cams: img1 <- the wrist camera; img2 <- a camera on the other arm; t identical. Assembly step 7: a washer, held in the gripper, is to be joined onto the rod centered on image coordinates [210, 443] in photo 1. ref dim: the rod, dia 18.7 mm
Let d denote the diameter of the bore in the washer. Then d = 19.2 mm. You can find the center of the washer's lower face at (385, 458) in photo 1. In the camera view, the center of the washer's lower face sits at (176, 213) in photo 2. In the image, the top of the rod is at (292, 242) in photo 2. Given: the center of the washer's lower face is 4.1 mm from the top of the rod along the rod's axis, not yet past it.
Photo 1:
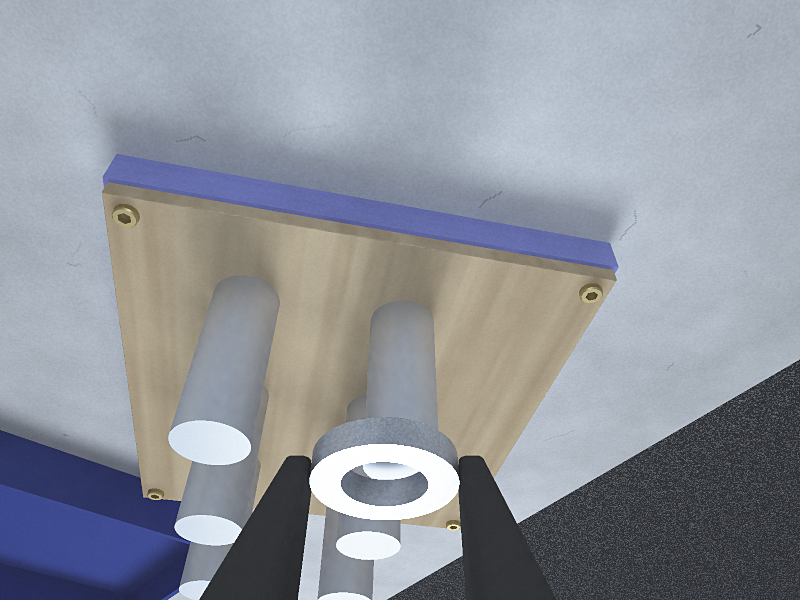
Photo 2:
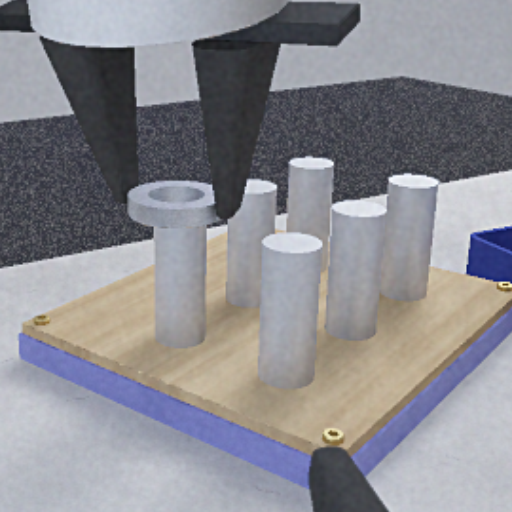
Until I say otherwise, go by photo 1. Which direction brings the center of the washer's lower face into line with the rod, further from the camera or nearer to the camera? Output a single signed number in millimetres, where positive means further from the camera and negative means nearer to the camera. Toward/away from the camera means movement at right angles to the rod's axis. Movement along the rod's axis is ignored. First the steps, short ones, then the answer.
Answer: Photo 1: leading end at (385, 458), rod at (210, 443)
Photo 2: leading end at (176, 213), rod at (292, 242)
Let g be the gap along the axis, d the offset away from photo 1's camera, and s the offset to the right in photo 1
s ≈ 39.7 mm
In photo 1 it looks -3.8 mm out along the axis: 0.86 g + 0.51 d - 0.08 s = -3.8
In photo 2 it looks -38.9 mm across the axis (right is positive): 0.48 d - 0.88 s = -38.9
Solving: g = 4.2 mm, d = -8.3 mm
=> 8.3
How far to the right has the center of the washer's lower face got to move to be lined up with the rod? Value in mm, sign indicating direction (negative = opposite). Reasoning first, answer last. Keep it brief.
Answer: Leading end at (385, 458), rod at (210, 443)
Gap along the axis ≈ 4.1 mm
Pushed straight on, it lands at (385, 442)
Its miss has a component of 173.8 px to the right
Scale that way ≈ 4.38 px/mm
Offset = 173.8 / 4.38 = 39.7 mm
=> -39.7
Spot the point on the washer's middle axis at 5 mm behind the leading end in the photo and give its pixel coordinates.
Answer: (384, 478)
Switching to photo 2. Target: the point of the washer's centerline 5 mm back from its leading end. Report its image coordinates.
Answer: (176, 199)
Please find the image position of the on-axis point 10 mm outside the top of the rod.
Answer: (293, 212)
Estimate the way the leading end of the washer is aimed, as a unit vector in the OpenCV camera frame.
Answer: [0.02, 0.94, 0.33]
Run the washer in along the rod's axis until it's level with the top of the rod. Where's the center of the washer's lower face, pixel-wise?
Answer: (176, 224)
